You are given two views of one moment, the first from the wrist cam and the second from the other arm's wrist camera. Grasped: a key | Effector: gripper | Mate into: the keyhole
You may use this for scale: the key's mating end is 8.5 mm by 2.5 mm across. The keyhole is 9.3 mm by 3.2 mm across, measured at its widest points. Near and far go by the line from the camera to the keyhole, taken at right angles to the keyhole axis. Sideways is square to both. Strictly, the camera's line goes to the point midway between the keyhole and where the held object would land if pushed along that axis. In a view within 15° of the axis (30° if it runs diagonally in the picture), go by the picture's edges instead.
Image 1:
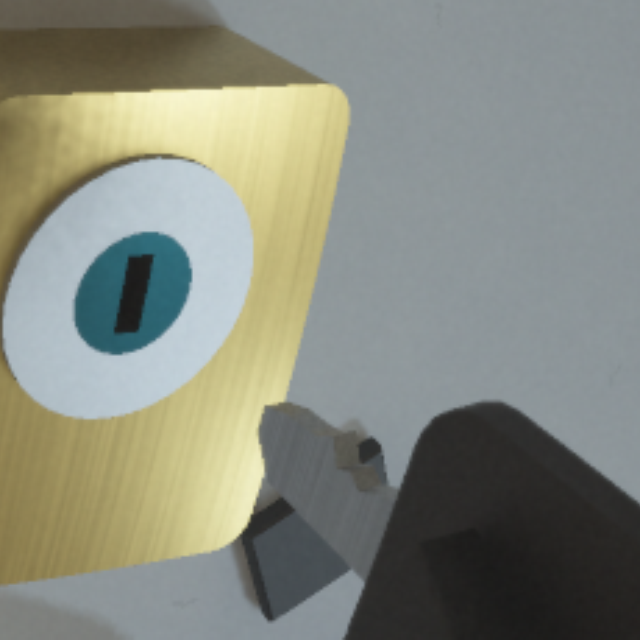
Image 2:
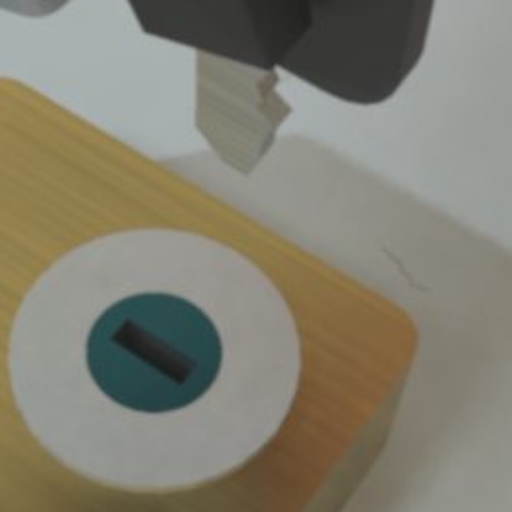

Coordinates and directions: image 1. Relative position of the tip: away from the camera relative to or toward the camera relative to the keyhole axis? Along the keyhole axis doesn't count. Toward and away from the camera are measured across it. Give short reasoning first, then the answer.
Image 1: tip at (272, 416), keyhole at (133, 294)
Image 2: tip at (243, 159), keyhole at (153, 351)
Let g be the gap along the axis, d the offset away from image 1's camera, and s the offset downward in image 1
s ≈ -1.1 mm
In image 1 it looks 16.2 mm out along the axis: 0.64 g + 0.77 d = 16.2
In image 2 it looks 7.5 mm across the axis (right is positive): -0.97 d - 0.25 s = 7.5
Solving: g = 34.3 mm, d = -7.4 mm
Answer: toward
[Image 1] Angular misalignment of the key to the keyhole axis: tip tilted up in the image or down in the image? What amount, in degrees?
down, 2°
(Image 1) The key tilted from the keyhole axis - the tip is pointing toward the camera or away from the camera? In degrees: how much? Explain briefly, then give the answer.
If it were straight, the key would be seen about 48° from end-on
It's seen about 50° from end-on
Its rear end leans 50 - 48 = 2° away from the camera, so its tip points toward the camera
Answer: toward, 2°
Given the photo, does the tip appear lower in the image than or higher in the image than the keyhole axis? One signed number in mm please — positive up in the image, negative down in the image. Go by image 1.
1.1
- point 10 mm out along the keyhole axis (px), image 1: (176, 338)
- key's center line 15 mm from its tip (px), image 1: (374, 514)
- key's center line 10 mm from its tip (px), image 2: (247, 91)
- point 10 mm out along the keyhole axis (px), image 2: (154, 303)
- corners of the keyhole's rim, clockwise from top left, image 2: (127, 318), (198, 363), (180, 385), (109, 339)
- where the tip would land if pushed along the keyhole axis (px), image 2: (224, 346)
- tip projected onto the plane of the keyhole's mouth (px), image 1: (102, 249)
